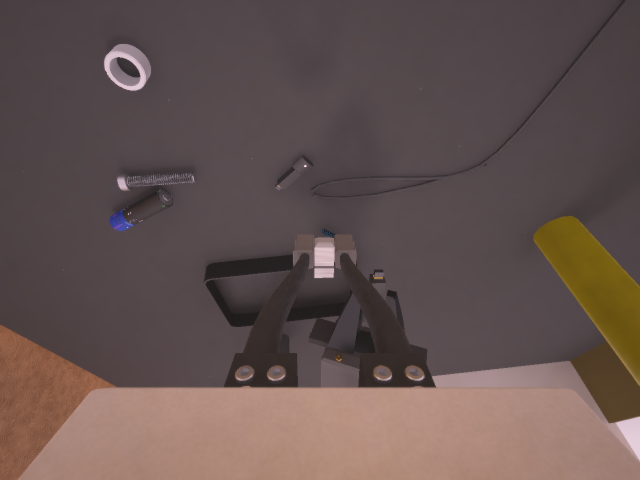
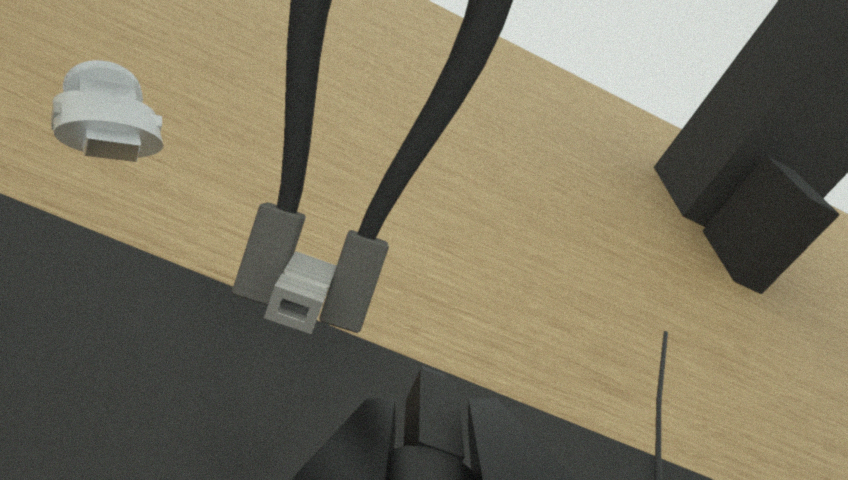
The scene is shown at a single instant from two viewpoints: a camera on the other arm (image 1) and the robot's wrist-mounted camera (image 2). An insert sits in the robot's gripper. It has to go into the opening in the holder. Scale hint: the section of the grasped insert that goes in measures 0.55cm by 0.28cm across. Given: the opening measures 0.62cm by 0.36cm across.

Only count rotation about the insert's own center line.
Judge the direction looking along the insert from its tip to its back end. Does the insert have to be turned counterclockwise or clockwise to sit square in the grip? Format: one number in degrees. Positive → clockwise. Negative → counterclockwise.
23
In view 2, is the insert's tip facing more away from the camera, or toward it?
Away
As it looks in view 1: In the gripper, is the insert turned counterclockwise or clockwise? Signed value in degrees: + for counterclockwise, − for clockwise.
23
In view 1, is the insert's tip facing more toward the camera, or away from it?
Toward
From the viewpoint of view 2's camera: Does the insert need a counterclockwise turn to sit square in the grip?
Yes
